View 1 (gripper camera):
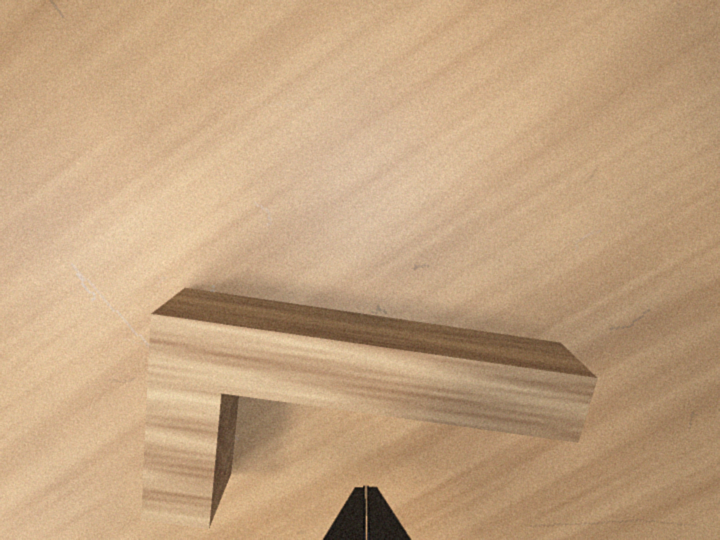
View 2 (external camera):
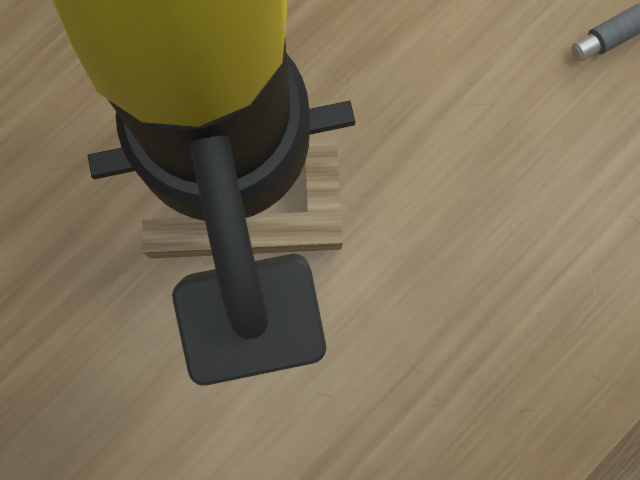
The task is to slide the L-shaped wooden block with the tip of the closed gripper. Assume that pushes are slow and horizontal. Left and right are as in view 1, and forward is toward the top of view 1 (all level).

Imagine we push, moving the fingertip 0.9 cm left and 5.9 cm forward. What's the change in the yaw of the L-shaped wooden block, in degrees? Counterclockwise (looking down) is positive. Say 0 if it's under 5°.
26

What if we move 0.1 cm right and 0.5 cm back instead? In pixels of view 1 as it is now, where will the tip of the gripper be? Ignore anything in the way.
(368, 511)
